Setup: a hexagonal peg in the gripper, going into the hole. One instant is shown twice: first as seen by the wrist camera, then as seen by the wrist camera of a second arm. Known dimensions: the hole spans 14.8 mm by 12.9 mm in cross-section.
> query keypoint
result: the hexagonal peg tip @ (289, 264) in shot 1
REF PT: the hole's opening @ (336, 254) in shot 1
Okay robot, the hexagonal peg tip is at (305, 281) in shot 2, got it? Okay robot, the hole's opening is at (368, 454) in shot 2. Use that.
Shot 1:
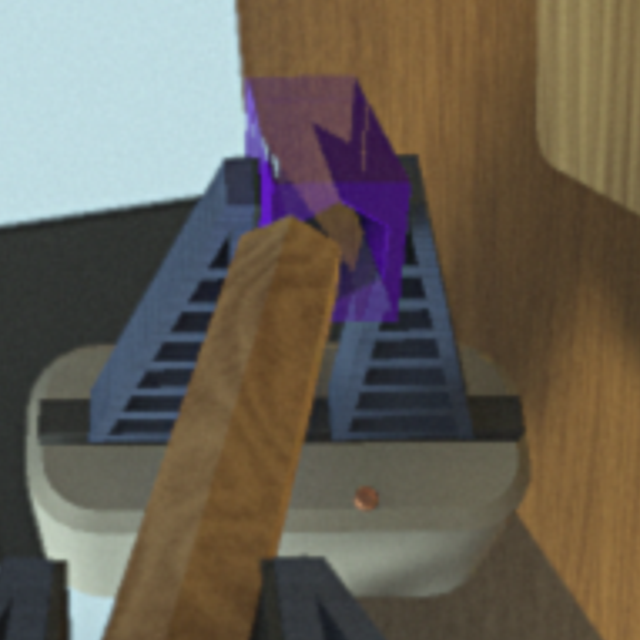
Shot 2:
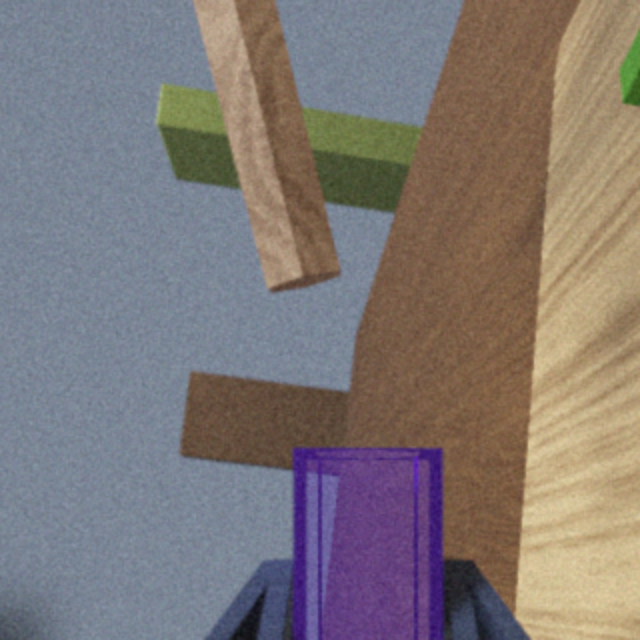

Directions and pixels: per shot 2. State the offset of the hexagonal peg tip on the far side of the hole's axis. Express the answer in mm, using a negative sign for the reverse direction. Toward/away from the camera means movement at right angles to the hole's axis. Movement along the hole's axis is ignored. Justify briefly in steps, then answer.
Shot 2: tip at (305, 281), hole at (368, 454)
Shot 1: tip at (289, 264), hole at (336, 254)
Let g be the gap along the axis, d the offset away from shot 2's camera, and s the offset to the right in shot 2
s ≈ -8.9 mm
In shot 2 it looks 26.0 mm out along the axis: 1.0 g - 0.08 d = 26.0
In shot 1 it looks -0.7 mm out along the axis: 0.41 g - 0.87 d + 0.27 s = -0.7
Solving: g = 26.9 mm, d = 10.7 mm
Answer: 10.7

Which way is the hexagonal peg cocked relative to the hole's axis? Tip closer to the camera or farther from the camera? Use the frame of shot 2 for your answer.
farther

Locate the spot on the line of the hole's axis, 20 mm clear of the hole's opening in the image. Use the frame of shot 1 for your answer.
(357, 319)

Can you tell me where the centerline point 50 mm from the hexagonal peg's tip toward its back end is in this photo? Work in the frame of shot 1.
(194, 598)

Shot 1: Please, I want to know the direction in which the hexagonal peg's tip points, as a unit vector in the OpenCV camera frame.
[0.25, -0.65, 0.72]

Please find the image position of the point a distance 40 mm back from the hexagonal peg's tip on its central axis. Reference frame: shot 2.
(235, 2)

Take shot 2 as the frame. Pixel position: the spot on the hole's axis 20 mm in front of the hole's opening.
(368, 307)

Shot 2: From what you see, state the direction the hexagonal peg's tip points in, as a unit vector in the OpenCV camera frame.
[0.24, 0.96, 0.14]

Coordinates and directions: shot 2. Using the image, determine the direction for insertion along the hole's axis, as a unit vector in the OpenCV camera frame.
[0.00, 1.00, -0.04]

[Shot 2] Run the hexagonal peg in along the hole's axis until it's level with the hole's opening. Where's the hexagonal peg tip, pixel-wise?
(304, 460)

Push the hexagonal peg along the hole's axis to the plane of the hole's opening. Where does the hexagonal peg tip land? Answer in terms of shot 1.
(269, 182)
